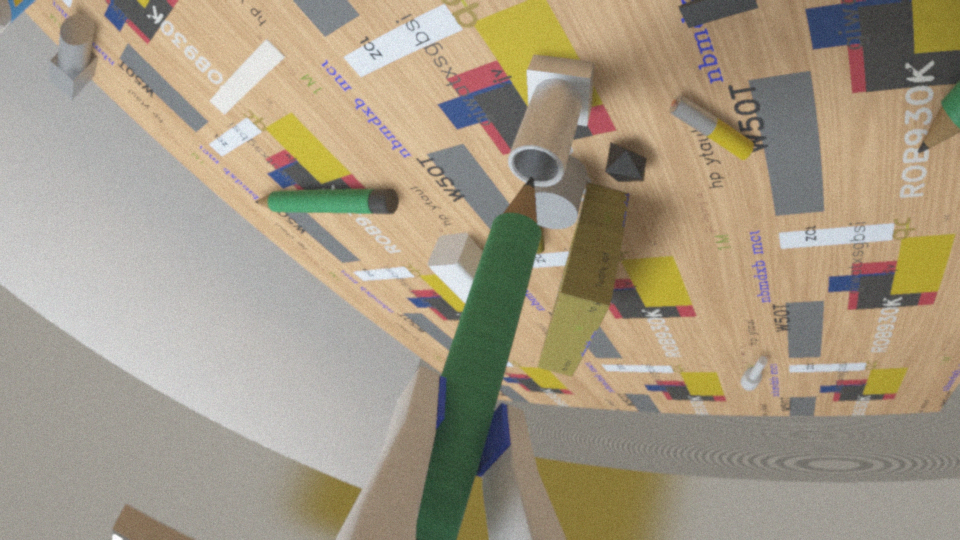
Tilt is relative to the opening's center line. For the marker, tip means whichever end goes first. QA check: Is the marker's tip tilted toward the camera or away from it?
The tip is tilted 4.1° away from the camera.
